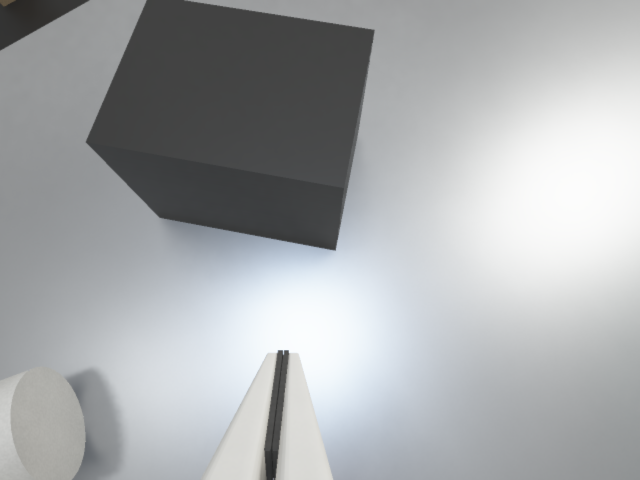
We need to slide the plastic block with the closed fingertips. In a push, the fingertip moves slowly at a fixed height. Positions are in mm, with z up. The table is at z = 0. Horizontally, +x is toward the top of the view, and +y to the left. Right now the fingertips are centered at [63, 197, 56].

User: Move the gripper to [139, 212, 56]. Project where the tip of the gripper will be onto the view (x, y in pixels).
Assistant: [248, 138]

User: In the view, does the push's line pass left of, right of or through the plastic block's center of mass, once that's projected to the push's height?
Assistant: Through it

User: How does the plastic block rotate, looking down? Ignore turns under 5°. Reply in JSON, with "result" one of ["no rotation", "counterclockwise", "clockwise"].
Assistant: {"result": "no rotation"}
